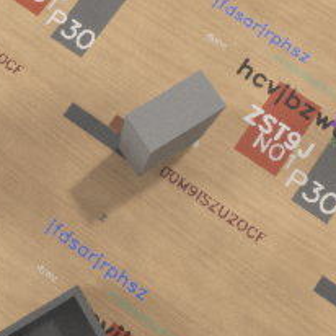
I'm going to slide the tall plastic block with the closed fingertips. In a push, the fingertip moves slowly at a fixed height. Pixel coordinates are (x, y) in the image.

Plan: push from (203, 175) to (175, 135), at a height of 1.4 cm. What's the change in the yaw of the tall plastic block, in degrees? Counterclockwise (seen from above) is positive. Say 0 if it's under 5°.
25
